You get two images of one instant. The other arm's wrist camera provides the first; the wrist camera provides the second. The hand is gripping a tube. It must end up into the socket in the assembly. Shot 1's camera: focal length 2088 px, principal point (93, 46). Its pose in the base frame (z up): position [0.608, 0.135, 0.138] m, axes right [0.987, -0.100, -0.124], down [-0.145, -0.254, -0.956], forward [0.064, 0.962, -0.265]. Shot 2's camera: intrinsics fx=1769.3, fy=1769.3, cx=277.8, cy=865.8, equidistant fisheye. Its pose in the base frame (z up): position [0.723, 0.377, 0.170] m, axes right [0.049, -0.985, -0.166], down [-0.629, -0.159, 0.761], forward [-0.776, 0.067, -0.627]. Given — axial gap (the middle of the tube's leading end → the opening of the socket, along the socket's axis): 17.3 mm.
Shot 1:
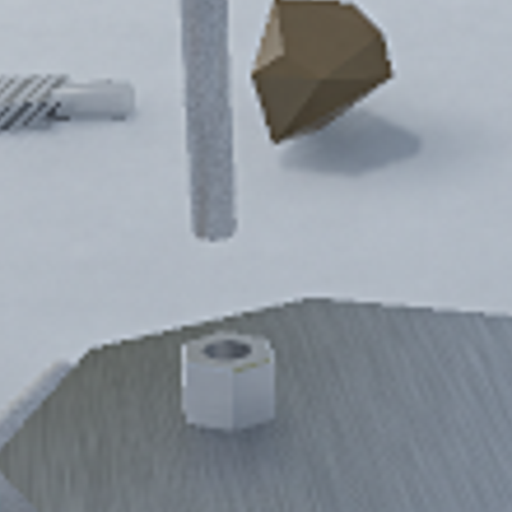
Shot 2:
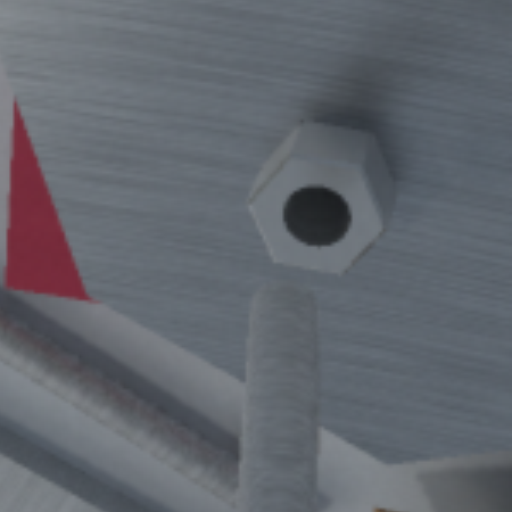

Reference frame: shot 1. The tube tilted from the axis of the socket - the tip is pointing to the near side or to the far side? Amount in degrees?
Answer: Far side, 8 degrees
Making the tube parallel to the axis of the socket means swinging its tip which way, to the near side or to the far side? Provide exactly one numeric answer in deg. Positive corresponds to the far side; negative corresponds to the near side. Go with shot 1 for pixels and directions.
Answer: -8
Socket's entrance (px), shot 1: (226, 350)
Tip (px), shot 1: (214, 230)
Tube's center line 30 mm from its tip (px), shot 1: (204, 22)
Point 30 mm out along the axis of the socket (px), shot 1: (219, 139)
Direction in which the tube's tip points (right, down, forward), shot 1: [0.06, 0.92, 0.40]
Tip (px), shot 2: (284, 308)
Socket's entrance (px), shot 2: (317, 216)
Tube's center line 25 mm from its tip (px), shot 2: (278, 473)
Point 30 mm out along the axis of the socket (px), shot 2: (265, 369)
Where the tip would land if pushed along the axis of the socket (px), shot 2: (312, 226)
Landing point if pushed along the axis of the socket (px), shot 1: (218, 350)
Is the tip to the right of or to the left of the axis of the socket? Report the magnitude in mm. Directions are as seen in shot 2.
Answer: Left, 0.1 mm
